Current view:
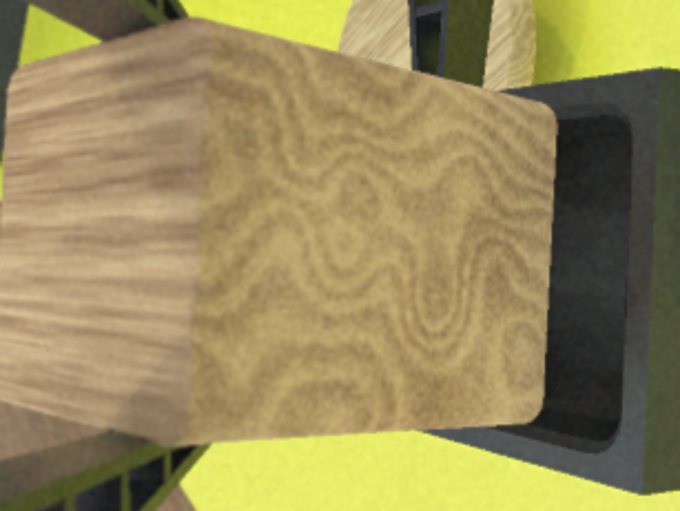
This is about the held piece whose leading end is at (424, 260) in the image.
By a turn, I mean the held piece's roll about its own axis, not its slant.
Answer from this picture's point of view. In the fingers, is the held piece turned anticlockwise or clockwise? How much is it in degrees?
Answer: 4° clockwise

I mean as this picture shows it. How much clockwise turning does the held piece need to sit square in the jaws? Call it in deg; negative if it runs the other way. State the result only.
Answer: -4

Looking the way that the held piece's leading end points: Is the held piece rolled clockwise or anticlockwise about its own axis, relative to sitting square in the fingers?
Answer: clockwise

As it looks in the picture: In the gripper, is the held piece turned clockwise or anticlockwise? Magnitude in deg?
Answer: 4° clockwise
